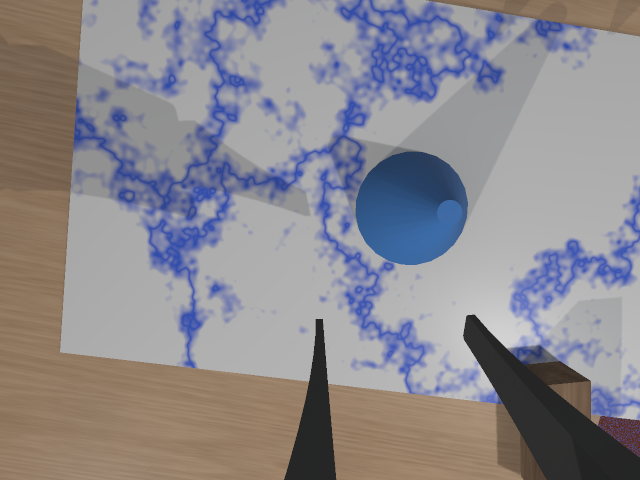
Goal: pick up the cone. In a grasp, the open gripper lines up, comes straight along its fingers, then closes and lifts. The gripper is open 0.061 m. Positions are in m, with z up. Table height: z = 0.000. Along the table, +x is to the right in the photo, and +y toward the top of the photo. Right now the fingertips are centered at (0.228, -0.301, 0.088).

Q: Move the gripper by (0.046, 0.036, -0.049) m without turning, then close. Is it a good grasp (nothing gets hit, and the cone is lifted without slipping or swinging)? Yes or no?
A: No
